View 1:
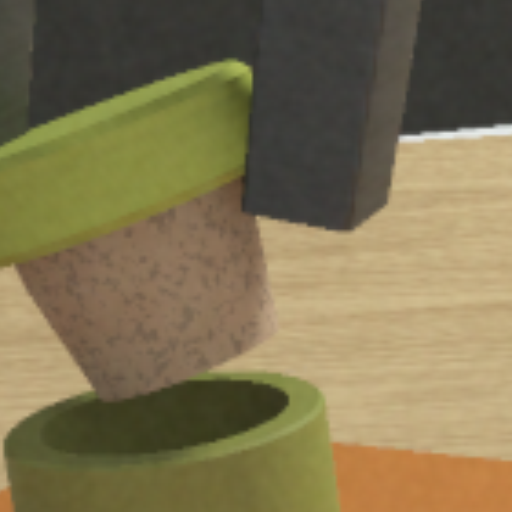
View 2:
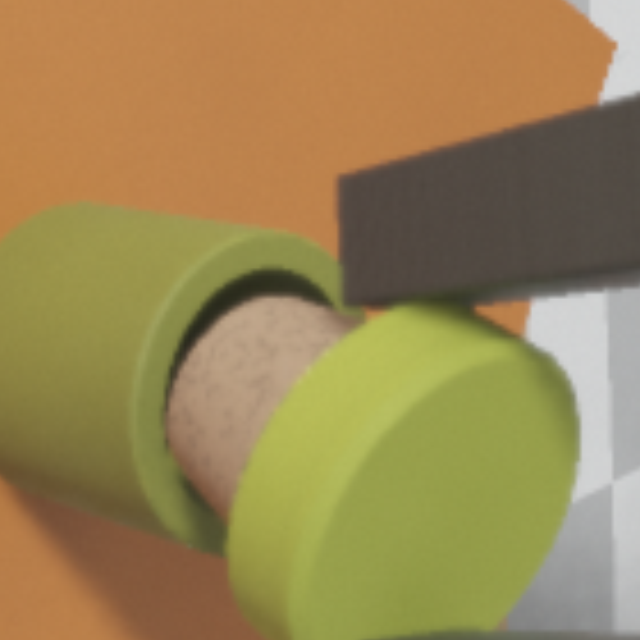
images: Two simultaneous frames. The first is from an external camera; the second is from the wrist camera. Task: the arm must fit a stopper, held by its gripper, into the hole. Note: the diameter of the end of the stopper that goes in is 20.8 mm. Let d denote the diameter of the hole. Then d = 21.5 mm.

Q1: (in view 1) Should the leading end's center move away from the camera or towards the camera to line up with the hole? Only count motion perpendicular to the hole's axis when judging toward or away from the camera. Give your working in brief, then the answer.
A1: View 1: leading end at [190, 362], hole at [165, 416]
View 2: leading end at [250, 391], hole at [261, 396]
Let g be the gap along the axis, d the offset away from view 1's camera, and s the offset to the right in view 1
s ≈ 2.8 mm
In view 1 it looks 4.3 mm out along the axis: 0.96 g + 0.27 d = 4.3
In view 2 it looks -1.0 mm out along the axis: 0.7 g - 0.58 d - 0.4 s = -1.0
Solving: g = 3.4 mm, d = 3.9 mm
Answer: towards

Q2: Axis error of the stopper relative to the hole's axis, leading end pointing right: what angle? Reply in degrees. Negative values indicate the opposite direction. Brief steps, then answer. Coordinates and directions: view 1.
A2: Leading end at [190, 362]
20 mm back along its center line: [101, 153]
If it were straight, that would be at [158, 142]
The difference has a component of 58.0 px left
At about 11.86 px/mm, that's 58.0 / 11.86 = 4.9 mm
Its rear end leans asin(4.9 / 20) = 14° that way, so its leading end points right
Answer: +14

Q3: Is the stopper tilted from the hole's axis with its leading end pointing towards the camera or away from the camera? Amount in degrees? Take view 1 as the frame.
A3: 7° towards

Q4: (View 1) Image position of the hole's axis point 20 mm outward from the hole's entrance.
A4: [132, 193]

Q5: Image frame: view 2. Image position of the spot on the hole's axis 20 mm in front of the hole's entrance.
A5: [442, 440]

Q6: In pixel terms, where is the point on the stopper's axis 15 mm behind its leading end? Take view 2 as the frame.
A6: [375, 476]

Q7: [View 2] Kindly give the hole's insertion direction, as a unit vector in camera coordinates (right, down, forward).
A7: [-0.63, -0.16, 0.76]

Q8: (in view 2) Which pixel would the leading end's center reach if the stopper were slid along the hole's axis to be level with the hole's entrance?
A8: [221, 384]

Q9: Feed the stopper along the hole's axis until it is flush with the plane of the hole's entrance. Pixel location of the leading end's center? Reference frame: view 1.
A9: [195, 399]
